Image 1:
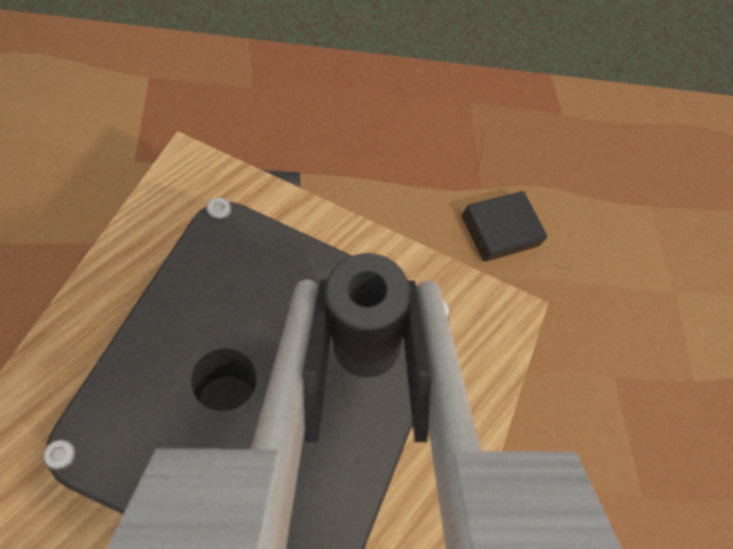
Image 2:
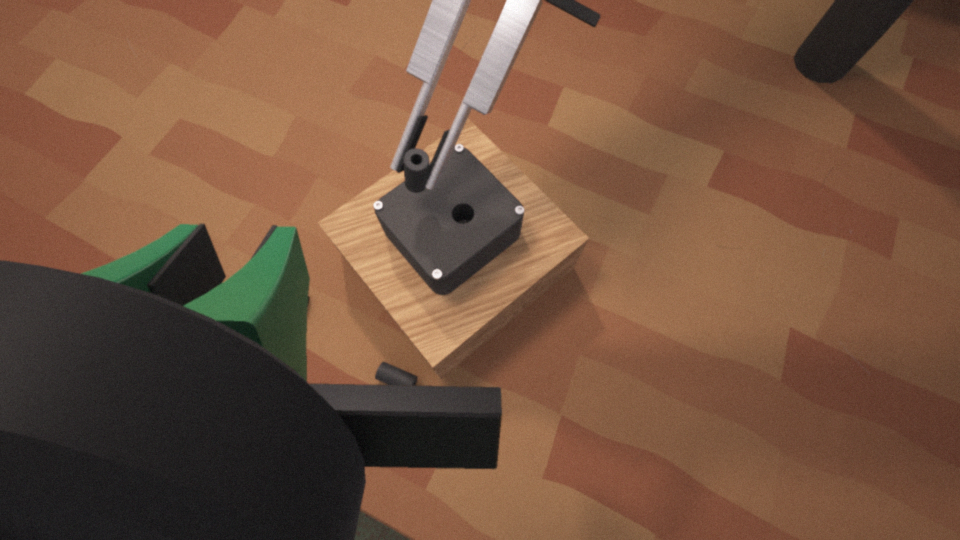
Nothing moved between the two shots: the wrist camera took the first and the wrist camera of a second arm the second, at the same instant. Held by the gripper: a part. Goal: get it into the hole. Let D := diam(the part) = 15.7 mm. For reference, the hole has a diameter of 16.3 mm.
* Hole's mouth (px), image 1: [224, 379]
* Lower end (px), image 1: [367, 344]
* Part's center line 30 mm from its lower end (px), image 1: [367, 292]
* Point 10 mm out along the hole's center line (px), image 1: [222, 368]
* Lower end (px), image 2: [416, 182]
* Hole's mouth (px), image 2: [462, 213]
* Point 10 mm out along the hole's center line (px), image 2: [462, 206]
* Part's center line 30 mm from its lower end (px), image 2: [416, 160]
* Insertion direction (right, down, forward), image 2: [0.01, 0.34, 0.94]
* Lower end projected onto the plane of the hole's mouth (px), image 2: [420, 198]
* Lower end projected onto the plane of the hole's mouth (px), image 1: [352, 372]
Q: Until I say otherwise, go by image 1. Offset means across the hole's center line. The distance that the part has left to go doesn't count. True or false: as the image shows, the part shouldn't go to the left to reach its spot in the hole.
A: False
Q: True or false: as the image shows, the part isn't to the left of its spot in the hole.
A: True
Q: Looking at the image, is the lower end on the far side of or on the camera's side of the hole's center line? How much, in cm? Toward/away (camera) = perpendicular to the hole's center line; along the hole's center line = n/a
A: Far side, 0.9 cm
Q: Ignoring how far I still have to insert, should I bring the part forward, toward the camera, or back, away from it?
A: I should bring it forward.
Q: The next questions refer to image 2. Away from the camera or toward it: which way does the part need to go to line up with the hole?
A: toward
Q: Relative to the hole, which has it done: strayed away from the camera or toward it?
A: away
